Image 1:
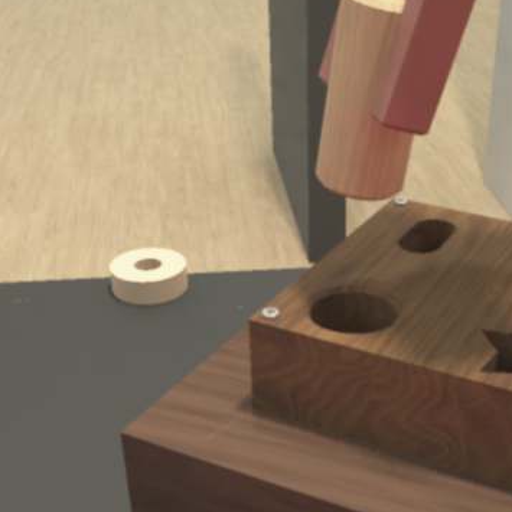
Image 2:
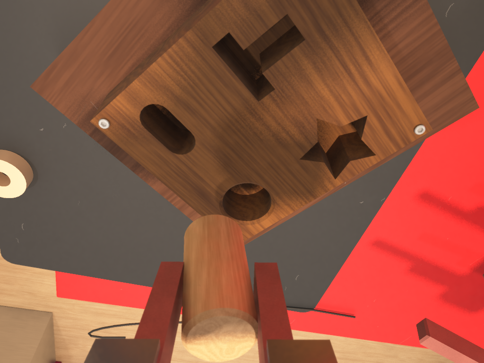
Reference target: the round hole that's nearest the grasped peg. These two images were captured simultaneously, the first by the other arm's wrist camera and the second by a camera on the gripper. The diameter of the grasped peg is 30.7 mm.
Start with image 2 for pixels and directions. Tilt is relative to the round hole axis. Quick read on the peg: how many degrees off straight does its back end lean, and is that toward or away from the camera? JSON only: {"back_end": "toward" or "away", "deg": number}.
{"back_end": "toward", "deg": 6.4}
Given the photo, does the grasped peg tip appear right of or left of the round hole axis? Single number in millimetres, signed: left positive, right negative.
19.1
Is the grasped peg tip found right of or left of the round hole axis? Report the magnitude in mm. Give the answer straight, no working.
19.1 mm left
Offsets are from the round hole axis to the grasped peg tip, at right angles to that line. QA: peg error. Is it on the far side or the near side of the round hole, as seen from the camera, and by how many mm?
Near side, 9.5 mm
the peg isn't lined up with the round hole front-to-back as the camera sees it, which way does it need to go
back, away from the camera
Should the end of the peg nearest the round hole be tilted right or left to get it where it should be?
right
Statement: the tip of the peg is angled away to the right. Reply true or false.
false
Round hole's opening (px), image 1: (353, 308)
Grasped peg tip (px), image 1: (358, 183)
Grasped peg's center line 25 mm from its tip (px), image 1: (371, 114)
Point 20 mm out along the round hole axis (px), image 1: (354, 256)
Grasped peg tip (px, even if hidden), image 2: (213, 236)
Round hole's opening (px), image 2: (247, 204)
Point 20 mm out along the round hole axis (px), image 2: (247, 226)
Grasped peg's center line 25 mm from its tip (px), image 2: (215, 268)
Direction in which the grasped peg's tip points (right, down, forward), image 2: [-0.11, -0.50, 0.86]
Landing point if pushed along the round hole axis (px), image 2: (216, 192)
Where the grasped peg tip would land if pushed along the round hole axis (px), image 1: (356, 280)
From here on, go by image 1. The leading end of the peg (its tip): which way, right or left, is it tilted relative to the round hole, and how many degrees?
Left, 8.1°
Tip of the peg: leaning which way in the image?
Left
